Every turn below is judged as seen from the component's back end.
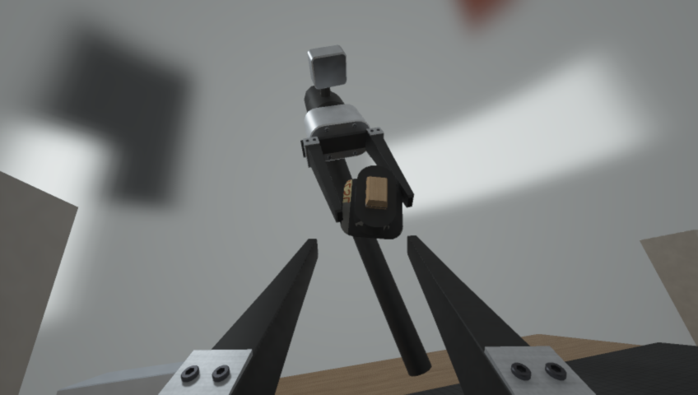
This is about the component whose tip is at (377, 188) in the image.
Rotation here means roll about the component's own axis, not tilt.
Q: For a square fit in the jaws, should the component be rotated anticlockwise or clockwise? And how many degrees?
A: 18 deg clockwise
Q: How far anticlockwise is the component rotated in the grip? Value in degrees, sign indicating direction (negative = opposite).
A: +18
